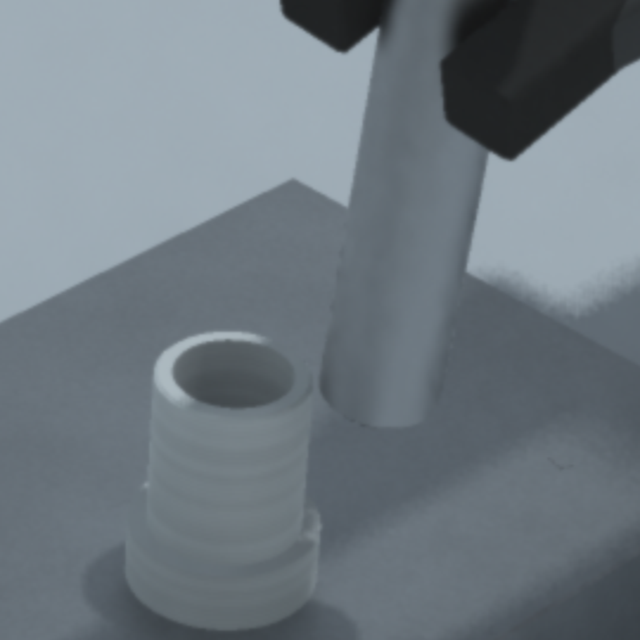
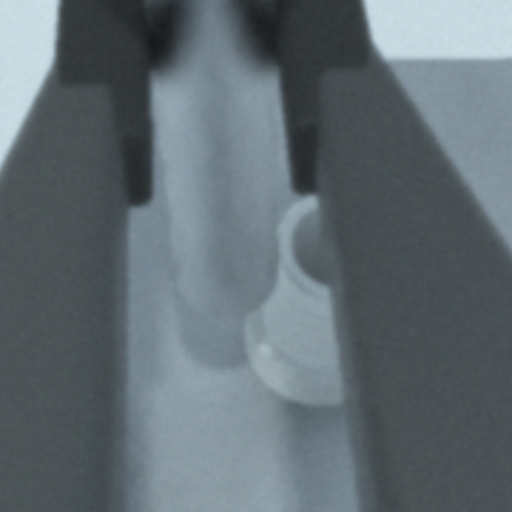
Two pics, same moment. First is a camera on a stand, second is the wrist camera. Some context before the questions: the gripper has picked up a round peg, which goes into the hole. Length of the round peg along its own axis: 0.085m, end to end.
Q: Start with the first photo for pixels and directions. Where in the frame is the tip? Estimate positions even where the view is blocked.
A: [378, 396]

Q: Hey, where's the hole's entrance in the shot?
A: [233, 373]

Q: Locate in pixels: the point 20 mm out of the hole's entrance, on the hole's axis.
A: [244, 212]

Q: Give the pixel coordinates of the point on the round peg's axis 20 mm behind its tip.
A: [406, 243]

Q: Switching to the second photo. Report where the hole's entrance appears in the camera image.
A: [340, 245]

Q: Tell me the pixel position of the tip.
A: [227, 276]

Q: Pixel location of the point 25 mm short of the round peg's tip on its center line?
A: [220, 166]

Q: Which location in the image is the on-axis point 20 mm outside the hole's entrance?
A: [361, 160]

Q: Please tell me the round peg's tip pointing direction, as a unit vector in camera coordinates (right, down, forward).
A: [0.02, 0.61, 0.79]

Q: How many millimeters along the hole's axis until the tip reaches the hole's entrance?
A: 2.4 mm

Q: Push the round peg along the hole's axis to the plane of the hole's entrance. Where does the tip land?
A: [226, 285]

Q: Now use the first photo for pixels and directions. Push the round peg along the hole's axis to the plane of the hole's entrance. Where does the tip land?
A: [376, 415]

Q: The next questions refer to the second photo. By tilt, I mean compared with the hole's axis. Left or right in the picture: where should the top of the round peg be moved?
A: Right

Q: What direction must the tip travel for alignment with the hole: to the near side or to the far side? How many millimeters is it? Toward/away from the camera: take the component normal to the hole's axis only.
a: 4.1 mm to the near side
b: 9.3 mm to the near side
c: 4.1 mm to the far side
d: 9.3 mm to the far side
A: d

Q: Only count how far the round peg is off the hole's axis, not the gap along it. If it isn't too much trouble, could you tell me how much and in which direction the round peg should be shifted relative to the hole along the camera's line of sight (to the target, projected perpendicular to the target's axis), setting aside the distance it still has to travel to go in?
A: 9.3 mm away from the camera

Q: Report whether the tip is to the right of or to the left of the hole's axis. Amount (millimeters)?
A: 13.4 mm left

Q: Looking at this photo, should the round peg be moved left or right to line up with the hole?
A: It should be moved right.

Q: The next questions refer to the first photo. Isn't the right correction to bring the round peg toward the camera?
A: No

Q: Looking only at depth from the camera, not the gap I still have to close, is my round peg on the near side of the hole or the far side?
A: It's on the near side.

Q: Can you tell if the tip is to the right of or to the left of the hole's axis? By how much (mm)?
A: 15.3 mm right

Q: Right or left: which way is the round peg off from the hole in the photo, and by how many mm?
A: Right, 15.3 mm
